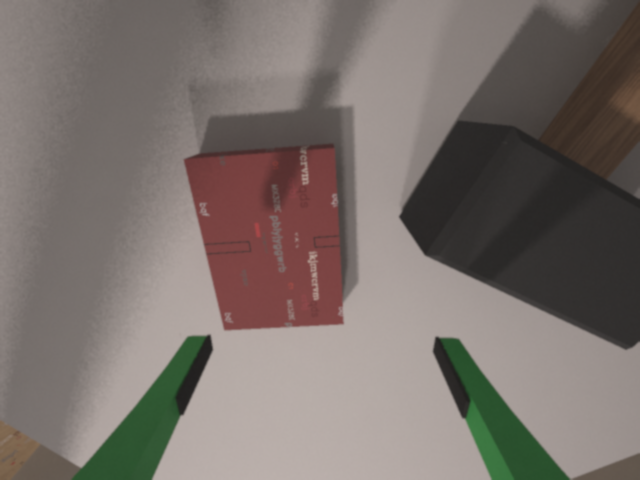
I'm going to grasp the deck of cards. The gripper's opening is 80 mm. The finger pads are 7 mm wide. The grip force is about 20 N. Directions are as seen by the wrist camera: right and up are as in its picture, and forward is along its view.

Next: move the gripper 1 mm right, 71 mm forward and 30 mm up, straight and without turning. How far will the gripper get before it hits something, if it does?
About 45 mm

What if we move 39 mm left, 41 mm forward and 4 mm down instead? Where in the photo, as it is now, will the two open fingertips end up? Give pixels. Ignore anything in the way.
(162, 322) and (324, 323)

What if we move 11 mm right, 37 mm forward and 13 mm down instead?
(262, 343) and (429, 345)

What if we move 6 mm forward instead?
(218, 336) and (427, 338)

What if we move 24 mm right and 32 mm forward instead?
(288, 319) and (461, 320)
